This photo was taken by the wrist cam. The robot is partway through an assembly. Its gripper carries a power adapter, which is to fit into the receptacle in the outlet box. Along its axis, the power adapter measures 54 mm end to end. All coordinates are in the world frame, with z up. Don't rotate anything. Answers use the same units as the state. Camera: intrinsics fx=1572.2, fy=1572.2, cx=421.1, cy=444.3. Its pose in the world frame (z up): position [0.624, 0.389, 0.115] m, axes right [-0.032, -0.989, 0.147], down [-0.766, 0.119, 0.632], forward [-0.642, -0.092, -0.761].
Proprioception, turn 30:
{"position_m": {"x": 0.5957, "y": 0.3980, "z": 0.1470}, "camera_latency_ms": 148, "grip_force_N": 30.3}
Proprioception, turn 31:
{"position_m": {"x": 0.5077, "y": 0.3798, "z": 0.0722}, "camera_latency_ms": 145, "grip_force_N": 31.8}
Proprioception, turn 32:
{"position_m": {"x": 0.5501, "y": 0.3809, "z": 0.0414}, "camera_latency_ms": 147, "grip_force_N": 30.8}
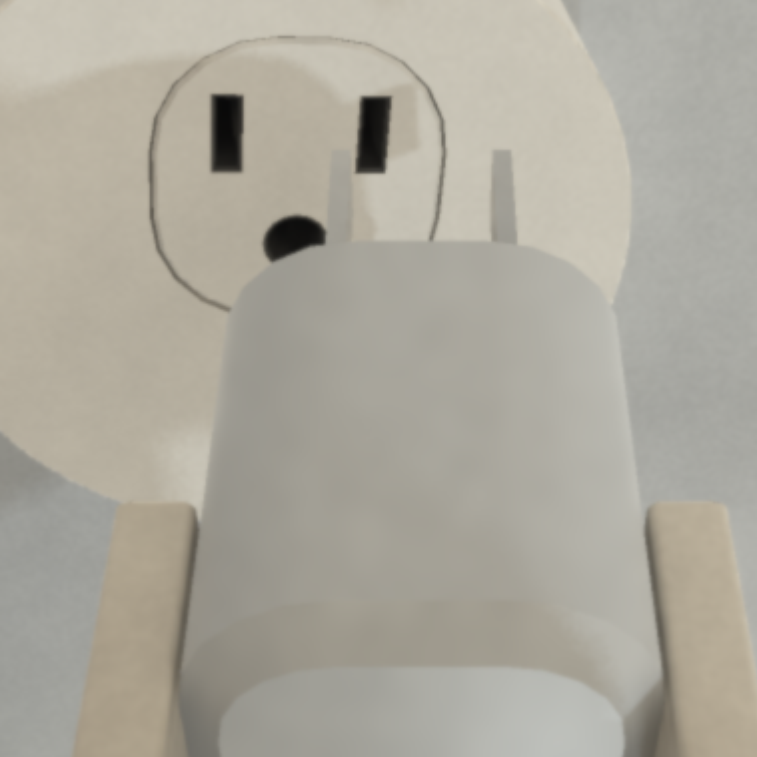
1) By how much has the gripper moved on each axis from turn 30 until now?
{"x": -0.0456, "y": -0.0171, "z": -0.1056}
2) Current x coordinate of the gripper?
0.5501 m
